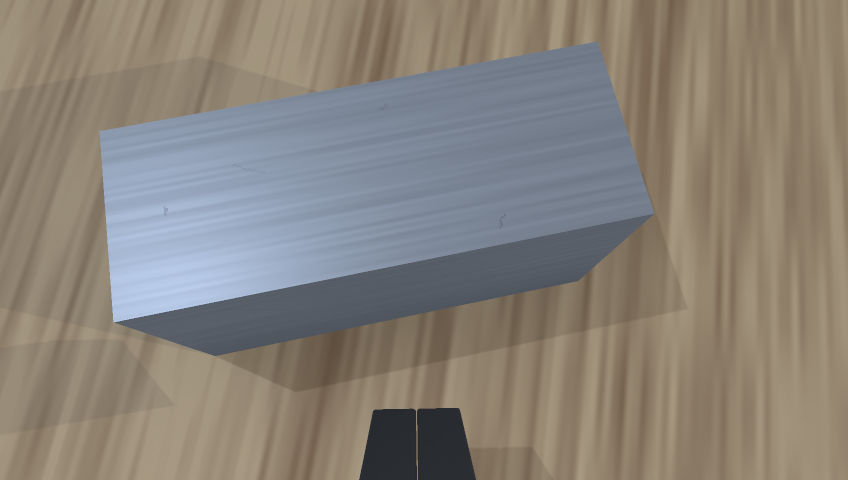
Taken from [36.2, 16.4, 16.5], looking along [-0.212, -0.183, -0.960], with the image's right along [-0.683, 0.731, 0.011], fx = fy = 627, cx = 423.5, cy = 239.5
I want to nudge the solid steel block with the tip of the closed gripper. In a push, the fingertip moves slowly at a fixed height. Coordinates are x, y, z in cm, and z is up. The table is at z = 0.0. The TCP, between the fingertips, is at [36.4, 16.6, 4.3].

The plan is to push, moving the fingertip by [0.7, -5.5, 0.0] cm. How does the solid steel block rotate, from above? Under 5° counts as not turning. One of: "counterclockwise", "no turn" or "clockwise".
clockwise
